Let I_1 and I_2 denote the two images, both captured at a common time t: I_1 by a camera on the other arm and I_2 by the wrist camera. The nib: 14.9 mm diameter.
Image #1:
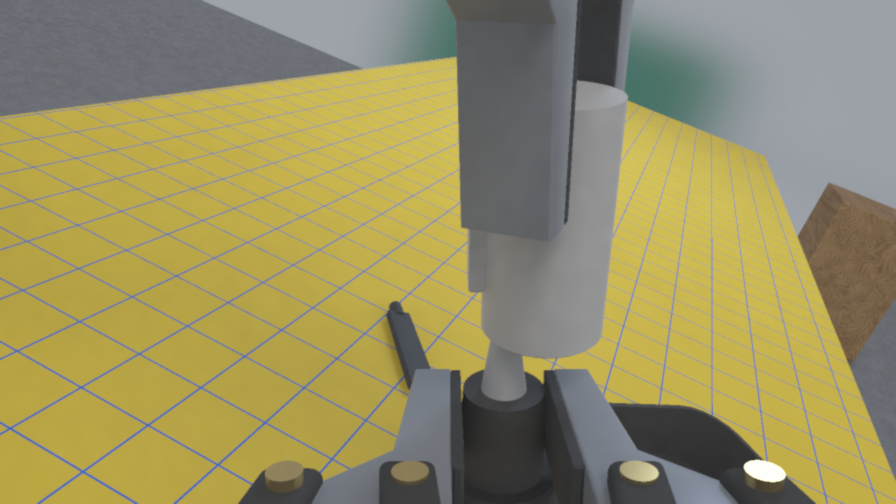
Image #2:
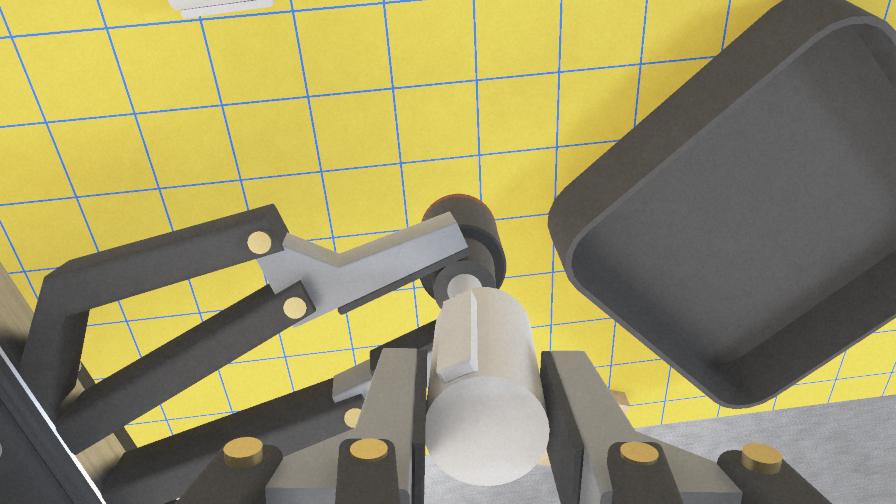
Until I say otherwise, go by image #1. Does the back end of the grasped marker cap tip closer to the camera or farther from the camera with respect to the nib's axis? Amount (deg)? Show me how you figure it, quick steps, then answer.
If it were straight, the grasped marker cap would be seen about 63° from end-on
It's seen about 60° from end-on
Its back end leans 63 - 60 = 3° closer to the camera, so its leading end points farther from the camera
So: Closer, 3°
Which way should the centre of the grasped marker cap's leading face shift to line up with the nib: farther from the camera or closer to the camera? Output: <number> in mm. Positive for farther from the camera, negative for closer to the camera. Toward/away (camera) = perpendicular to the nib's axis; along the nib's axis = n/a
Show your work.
Image #1: leading end at [540, 326], nib at [505, 332]
Image #2: leading end at [482, 331], nib at [466, 307]
Let g be the gap along the axis, d the offset away from image #1's camera, and s the offset to the right in image #1
s ≈ 5.6 mm
In image #1 it looks 1.3 mm out along the axis: 0.88 g + 0.47 d - 0.01 s = 1.3
In image #2 it looks 2.7 mm across the axis (right is positive): 0.98 d + 0.19 s = 2.7
Solving: g = 0.6 mm, d = 1.7 mm
So: -1.7
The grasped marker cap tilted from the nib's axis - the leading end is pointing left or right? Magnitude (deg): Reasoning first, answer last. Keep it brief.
Leading end at [540, 326]
10 mm back along its center line: [544, 270]
If it were straight, that would be at [544, 268]
The difference has a component of 0.8 px right
At about 6.54 px/mm, that's 0.8 / 6.54 = 0.1 mm
Its back end leans asin(0.1 / 10) = 1° that way, so its leading end points left
So: Left, 1°
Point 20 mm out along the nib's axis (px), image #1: [509, 213]
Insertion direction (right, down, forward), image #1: [0.00, 0.93, 0.37]
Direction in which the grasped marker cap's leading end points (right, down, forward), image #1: [-0.01, 0.91, 0.42]
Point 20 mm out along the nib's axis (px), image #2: [471, 349]
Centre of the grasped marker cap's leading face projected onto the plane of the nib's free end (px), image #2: [482, 329]
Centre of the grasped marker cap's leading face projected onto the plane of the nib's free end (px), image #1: [540, 330]
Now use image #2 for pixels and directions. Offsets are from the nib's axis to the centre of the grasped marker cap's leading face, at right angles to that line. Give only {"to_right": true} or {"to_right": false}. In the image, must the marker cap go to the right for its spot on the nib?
{"to_right": false}
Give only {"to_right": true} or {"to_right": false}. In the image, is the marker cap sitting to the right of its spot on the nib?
{"to_right": true}
